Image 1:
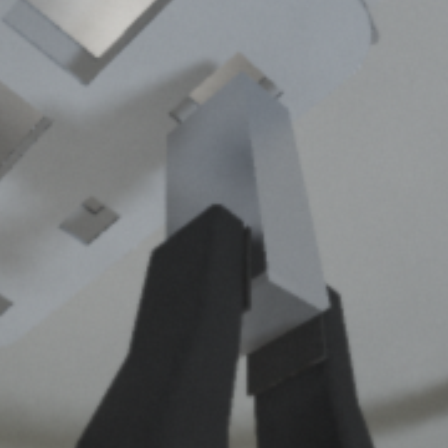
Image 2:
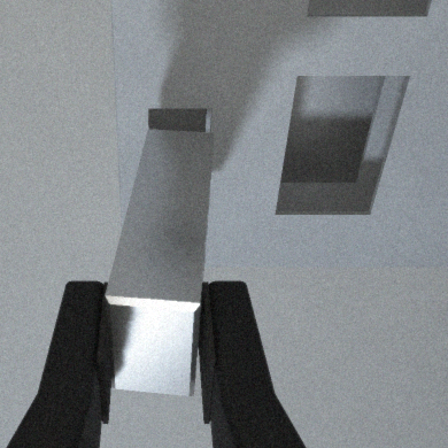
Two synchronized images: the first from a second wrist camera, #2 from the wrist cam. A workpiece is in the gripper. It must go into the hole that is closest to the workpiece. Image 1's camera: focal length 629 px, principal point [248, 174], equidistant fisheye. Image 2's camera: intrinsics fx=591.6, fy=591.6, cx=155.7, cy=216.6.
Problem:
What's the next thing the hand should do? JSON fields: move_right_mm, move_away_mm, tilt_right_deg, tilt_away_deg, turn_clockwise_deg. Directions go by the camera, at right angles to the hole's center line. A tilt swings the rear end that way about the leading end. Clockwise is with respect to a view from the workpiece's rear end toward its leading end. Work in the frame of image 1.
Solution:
{"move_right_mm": -0.7, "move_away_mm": 0.9, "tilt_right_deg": -5, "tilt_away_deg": -5, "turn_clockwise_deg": 0}
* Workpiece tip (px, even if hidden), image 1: [226, 119]
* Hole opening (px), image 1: [225, 103]
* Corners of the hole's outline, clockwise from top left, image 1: [167, 113], [238, 51], [284, 92], [213, 150]
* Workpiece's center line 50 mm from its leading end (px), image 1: [238, 245]
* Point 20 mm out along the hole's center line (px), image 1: [223, 138]
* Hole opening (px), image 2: [179, 151]
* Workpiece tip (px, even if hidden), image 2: [180, 172]
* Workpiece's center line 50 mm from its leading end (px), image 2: [163, 279]
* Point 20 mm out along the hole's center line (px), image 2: [181, 185]
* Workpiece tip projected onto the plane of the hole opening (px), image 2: [179, 154]
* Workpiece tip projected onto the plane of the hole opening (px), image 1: [227, 101]
